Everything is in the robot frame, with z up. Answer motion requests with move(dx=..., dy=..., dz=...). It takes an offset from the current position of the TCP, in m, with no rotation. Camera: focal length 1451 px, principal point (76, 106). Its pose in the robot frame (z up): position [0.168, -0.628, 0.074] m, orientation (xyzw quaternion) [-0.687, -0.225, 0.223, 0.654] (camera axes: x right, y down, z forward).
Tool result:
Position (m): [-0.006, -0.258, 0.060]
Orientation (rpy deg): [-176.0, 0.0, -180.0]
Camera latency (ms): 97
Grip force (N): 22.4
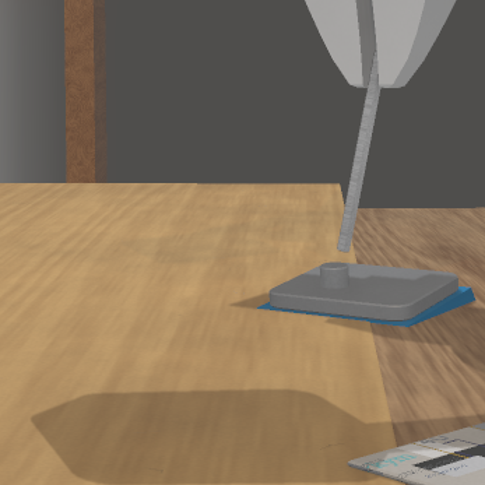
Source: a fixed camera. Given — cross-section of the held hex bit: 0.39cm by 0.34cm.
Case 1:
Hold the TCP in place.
move(dx=0.000, dy=0.000, dz=0.000)
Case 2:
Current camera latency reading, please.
97 ms
